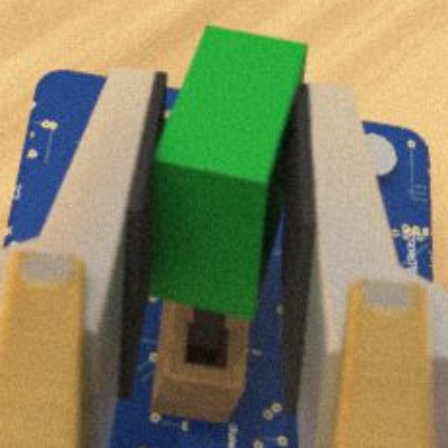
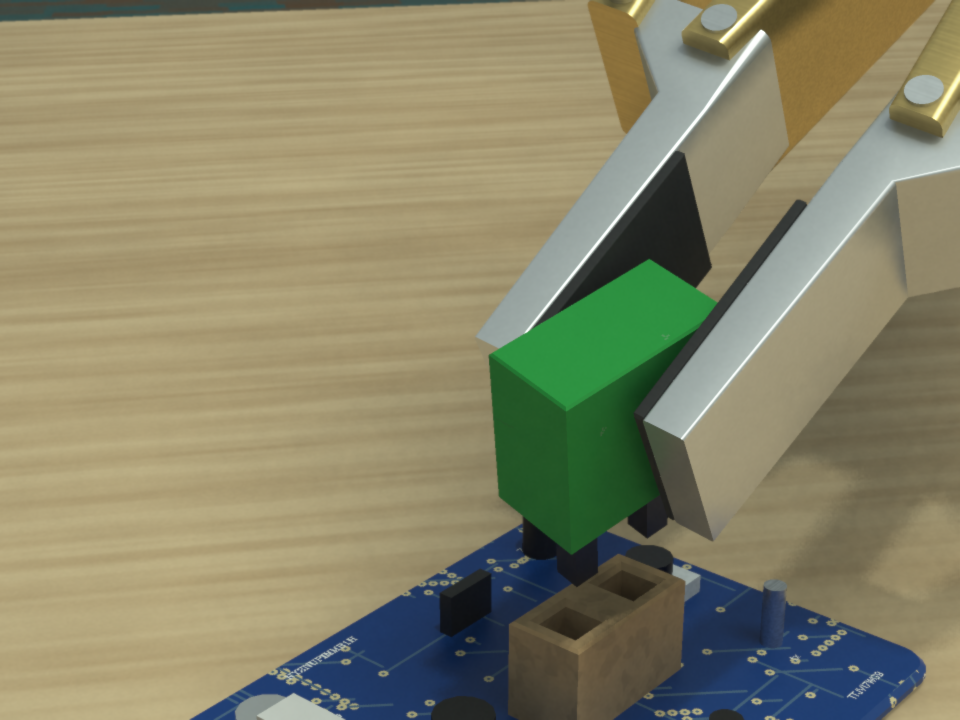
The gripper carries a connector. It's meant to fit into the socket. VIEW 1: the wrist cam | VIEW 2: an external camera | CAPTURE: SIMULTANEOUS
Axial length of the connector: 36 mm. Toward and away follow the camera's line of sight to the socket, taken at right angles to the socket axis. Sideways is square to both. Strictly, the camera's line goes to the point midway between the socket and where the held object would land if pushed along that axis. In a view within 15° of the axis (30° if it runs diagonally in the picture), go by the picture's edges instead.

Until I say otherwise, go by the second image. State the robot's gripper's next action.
Tilt the connector's top 2° right and 17° to the far side, pivoting on its bottom. Roll it 11° counterclockwise, as seen from its top. Move the connector 2 mm left and 2 mm to the near side. Then slide it straight in.
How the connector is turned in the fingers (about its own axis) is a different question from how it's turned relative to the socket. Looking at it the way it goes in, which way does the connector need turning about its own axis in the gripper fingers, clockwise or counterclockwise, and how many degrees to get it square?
10° counterclockwise
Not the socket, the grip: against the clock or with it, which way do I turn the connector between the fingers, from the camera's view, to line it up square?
against
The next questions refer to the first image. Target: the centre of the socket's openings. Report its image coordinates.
(212, 301)
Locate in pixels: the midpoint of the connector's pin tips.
(218, 300)
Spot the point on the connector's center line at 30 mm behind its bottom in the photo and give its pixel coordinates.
(231, 133)
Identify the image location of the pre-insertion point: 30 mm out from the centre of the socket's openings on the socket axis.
(256, 198)
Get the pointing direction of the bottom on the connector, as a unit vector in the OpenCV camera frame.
[-0.04, 0.82, 0.57]
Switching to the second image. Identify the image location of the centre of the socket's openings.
(599, 599)
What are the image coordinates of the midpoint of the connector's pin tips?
(613, 547)
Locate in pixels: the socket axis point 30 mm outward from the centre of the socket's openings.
(606, 383)
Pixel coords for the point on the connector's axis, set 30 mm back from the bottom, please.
(610, 369)
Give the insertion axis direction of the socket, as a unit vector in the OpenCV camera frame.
[0.00, 0.92, 0.40]
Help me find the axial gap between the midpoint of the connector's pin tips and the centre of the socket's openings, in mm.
6 mm
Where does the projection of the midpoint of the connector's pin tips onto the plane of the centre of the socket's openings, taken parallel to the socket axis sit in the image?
(611, 591)
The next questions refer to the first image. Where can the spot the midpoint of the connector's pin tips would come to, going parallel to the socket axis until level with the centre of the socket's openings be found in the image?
(210, 319)
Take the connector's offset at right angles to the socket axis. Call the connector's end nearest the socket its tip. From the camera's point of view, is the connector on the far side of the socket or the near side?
The near side
